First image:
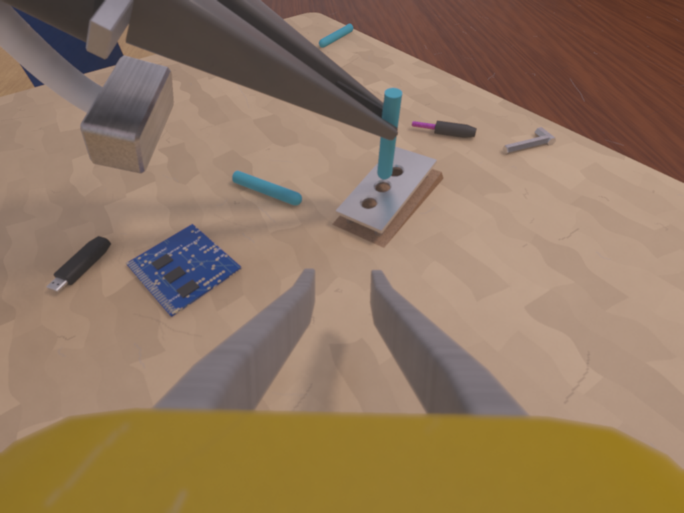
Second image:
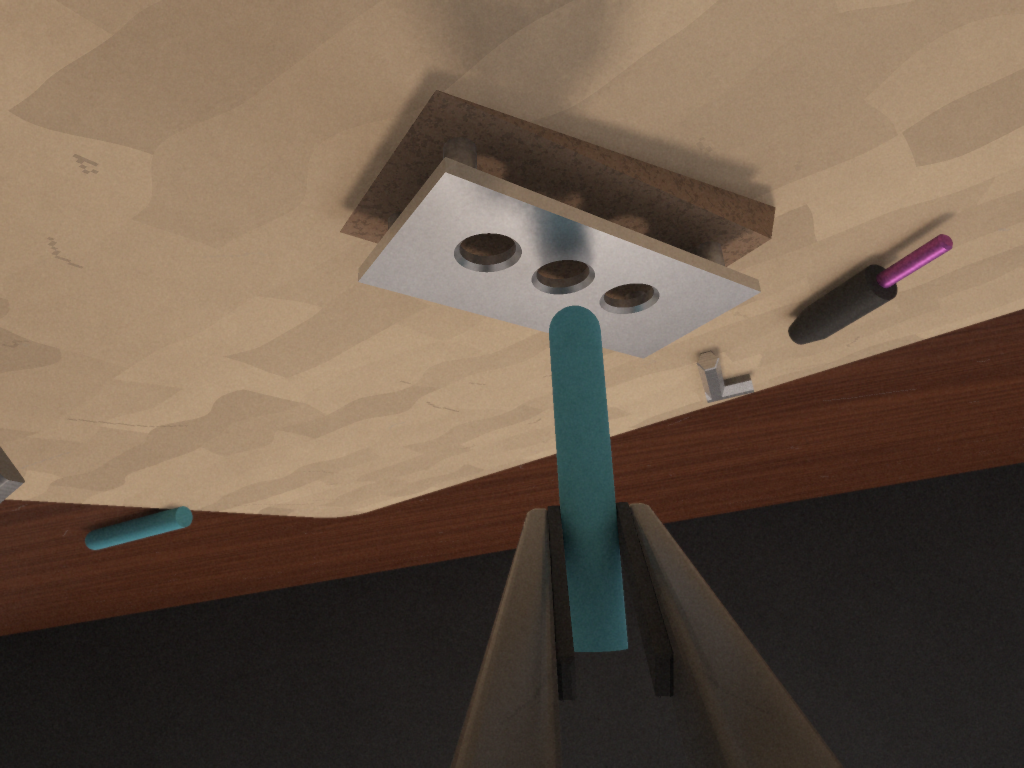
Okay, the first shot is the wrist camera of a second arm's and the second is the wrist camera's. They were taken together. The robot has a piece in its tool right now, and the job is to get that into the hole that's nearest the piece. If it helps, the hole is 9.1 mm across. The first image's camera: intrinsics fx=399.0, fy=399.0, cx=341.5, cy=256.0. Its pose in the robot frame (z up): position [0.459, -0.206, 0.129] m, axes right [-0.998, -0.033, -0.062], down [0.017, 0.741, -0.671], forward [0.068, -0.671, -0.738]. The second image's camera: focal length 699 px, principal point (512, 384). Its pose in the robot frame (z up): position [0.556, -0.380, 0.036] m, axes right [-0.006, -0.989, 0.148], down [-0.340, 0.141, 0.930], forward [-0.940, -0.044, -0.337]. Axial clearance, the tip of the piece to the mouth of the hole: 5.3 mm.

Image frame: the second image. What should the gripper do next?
Swing the piece's back end 7° toward the viewer, pivoting on its leading end. Move the piece 1.1 mm to the left and 1.2 mm toward the viewer. Then guide it straight in.
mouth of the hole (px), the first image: (382, 186)
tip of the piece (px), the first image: (383, 177)
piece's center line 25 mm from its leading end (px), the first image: (387, 142)
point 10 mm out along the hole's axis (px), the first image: (381, 173)
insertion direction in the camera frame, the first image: [0.13, 0.59, 0.79]
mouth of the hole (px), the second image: (563, 277)
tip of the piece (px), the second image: (572, 307)
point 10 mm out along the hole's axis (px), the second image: (568, 330)
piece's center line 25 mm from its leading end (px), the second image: (583, 454)
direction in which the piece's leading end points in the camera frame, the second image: [-0.05, -0.96, 0.28]
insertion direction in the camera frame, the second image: [-0.05, -0.91, 0.40]
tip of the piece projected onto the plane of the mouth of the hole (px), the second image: (570, 280)
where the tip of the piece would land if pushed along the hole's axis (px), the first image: (384, 184)
